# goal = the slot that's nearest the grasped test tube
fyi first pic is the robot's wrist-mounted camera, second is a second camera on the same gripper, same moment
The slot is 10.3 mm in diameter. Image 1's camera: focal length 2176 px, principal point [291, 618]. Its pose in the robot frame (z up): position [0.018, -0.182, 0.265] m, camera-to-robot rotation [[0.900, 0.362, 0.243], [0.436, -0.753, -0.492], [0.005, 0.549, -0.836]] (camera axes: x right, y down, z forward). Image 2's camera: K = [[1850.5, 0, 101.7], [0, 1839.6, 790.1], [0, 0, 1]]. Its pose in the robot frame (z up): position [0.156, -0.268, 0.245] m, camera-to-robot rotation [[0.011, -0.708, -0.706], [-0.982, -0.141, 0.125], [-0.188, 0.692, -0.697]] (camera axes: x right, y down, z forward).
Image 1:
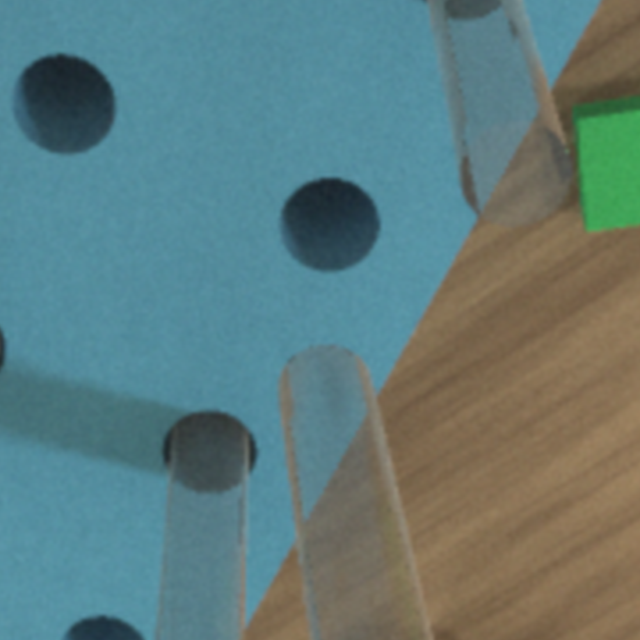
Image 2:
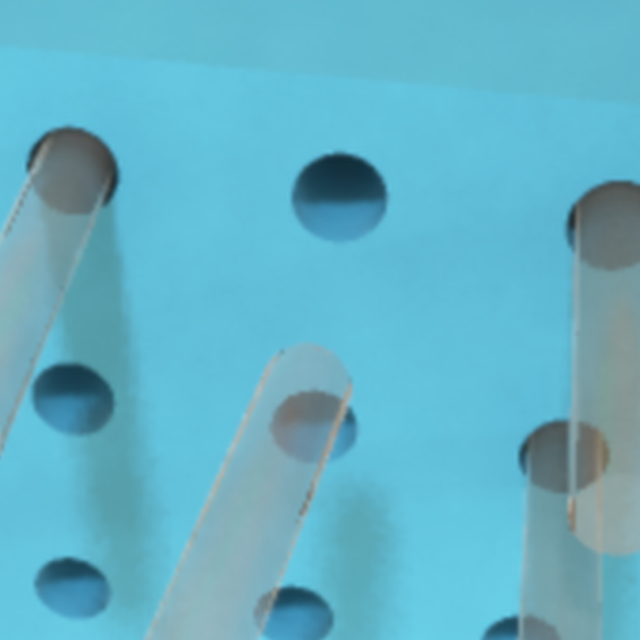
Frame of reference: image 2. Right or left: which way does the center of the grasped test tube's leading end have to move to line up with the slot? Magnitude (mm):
left, 0.8 mm
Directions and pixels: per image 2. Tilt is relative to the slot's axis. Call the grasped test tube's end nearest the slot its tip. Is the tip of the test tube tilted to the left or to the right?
The tip is tilted to the right.
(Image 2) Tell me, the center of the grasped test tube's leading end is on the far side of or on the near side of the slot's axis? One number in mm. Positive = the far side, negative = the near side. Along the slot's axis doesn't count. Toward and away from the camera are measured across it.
0.8
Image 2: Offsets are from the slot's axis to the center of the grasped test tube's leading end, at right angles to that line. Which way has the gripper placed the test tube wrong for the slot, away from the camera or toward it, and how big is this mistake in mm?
Away from the camera, 0.8 mm.
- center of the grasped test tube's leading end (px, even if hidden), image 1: [324, 385]
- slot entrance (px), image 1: [329, 225]
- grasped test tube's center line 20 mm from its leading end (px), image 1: [341, 478]
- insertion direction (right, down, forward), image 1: [0.00, -0.55, 0.84]
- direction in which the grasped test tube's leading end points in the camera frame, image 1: [-0.05, -0.47, 0.88]
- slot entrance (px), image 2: [339, 198]
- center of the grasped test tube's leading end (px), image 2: [309, 380]
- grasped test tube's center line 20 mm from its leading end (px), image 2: [261, 497]
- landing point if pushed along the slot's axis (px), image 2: [345, 206]
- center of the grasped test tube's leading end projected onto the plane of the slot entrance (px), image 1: [318, 227]
